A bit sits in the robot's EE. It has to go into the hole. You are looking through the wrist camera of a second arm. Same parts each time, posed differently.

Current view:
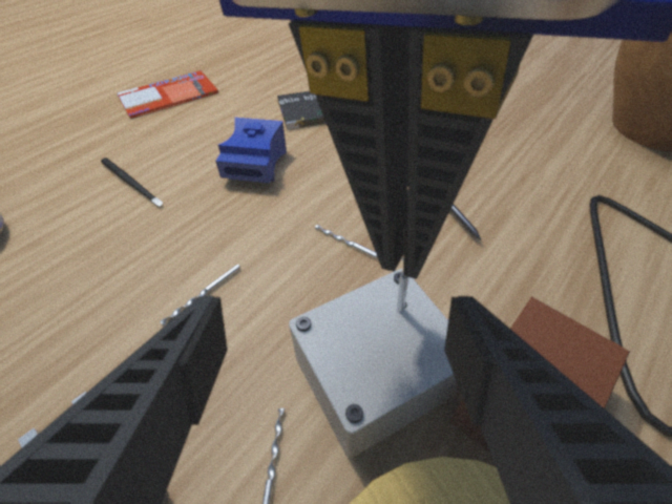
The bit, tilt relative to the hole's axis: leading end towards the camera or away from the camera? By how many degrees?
Towards, 1°
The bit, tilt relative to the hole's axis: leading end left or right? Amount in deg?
Right, 2°
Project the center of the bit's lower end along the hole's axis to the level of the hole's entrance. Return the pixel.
(400, 309)

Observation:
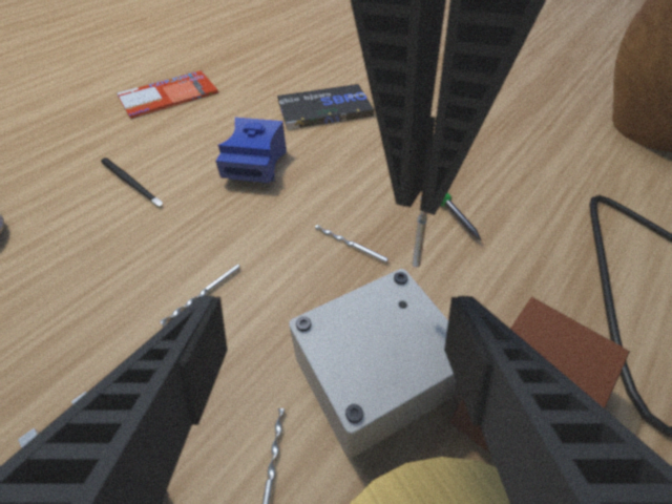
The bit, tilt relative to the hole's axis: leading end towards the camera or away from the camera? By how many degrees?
Towards, 4°
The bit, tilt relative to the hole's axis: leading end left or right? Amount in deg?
Right, 3°
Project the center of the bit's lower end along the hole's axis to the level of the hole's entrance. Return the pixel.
(408, 301)

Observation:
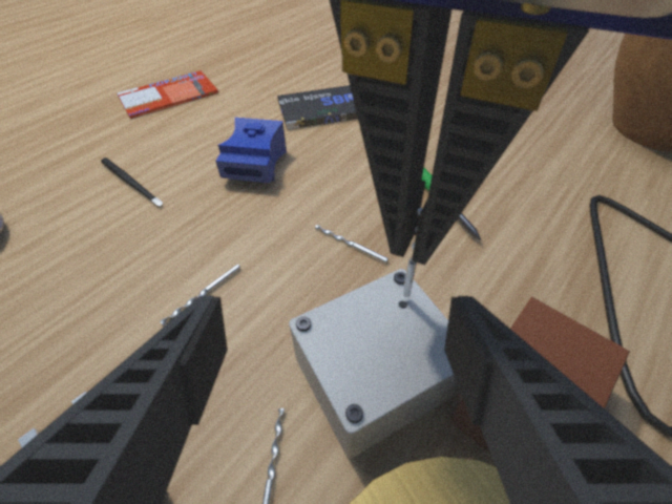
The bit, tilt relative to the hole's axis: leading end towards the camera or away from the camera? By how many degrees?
Away, 1°
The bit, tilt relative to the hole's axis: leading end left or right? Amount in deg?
Right, 1°
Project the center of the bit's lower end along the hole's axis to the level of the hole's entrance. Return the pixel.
(405, 299)

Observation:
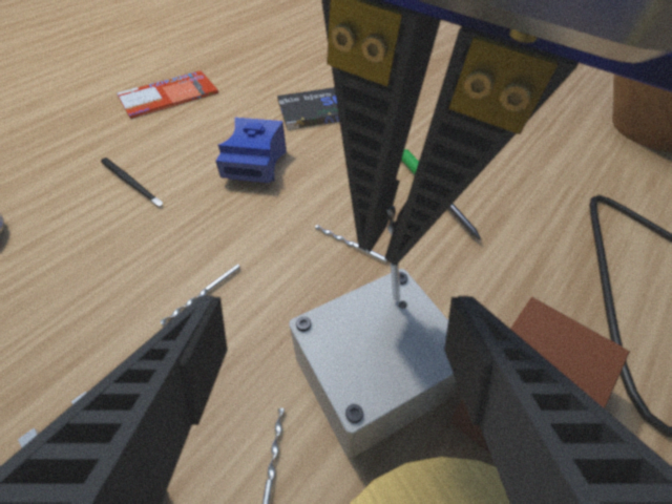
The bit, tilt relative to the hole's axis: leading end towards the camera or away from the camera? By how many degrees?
Towards, 2°
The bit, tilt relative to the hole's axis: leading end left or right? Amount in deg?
Right, 8°
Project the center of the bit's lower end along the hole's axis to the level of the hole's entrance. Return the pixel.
(396, 301)
